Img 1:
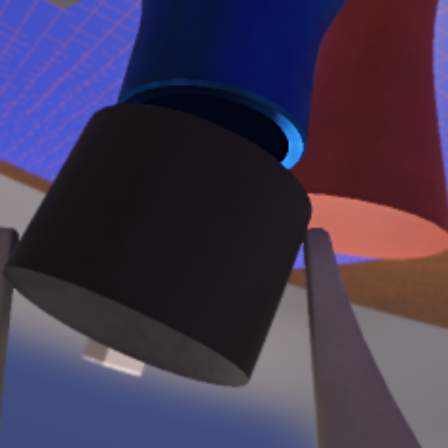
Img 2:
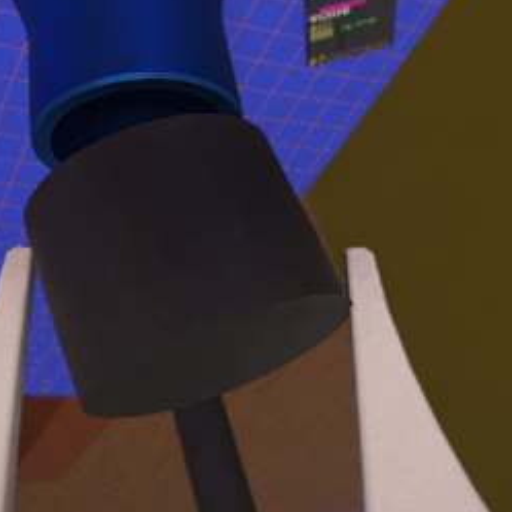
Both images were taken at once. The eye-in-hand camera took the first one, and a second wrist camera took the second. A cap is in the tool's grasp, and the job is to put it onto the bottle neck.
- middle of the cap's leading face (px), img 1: (196, 176)
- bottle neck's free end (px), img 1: (208, 138)
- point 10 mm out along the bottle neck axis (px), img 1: (198, 190)
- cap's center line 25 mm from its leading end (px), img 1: (132, 311)
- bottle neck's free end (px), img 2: (138, 139)
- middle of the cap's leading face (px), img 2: (149, 192)
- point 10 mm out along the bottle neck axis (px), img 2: (146, 196)
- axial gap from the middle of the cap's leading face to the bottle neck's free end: 8.4 mm
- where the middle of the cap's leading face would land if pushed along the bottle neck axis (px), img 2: (143, 145)
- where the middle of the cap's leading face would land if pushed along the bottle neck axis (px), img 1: (205, 132)
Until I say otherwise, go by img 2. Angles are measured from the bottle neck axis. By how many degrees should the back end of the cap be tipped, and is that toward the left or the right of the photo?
11.9°, toward the left.
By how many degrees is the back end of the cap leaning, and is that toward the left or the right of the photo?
11.9°, toward the right.
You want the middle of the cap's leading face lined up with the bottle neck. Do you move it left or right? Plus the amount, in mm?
left, 0.6 mm
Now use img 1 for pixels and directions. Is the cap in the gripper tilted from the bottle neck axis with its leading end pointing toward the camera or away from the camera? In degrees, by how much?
toward, 1.4°
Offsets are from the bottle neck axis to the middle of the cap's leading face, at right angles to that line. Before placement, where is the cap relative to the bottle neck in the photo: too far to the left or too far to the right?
It's too far to the left.
